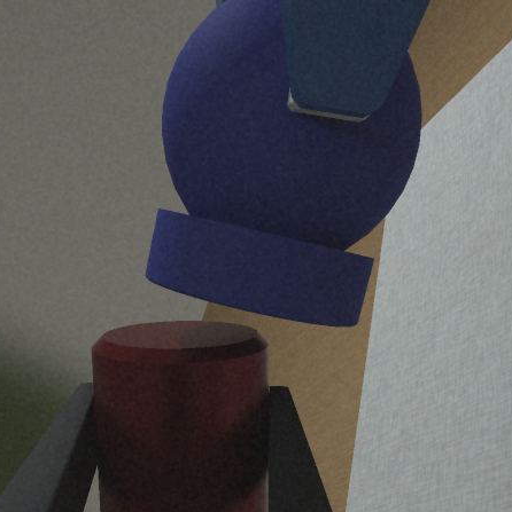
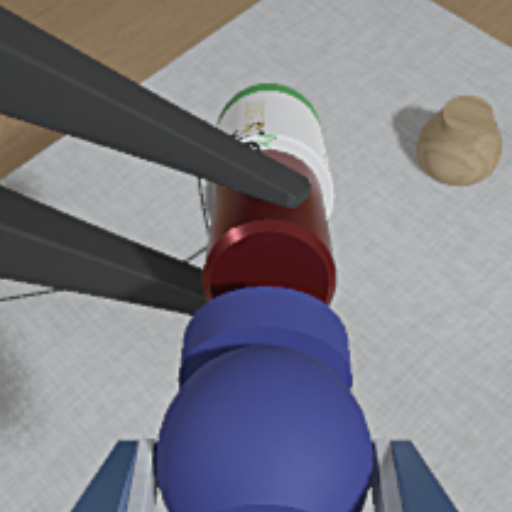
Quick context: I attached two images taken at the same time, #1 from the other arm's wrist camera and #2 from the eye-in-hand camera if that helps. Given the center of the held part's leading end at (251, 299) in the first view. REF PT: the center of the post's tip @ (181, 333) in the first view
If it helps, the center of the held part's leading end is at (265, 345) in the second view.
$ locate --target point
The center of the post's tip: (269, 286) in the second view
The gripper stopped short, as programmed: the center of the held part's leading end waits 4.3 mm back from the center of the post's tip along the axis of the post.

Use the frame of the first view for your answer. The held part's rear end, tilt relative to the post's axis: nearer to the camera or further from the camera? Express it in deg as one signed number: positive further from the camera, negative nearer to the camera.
1
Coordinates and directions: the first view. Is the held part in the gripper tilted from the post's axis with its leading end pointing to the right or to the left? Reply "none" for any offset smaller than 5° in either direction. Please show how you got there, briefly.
Leading end at (251, 299)
20 mm back along its center line: (286, 147)
If it were straight, that would be at (251, 143)
The difference has a component of 35.4 px to the right
At about 7.83 px/mm, that's 35.4 / 7.83 = 4.5 mm
Its rear end leans asin(4.5 / 20) = 13° that way, so its leading end points to the left
Answer: left
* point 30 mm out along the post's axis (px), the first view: (175, 94)
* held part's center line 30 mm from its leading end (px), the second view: (264, 503)
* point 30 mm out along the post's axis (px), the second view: (270, 399)
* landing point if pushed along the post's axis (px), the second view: (265, 331)
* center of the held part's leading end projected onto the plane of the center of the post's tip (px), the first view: (252, 331)
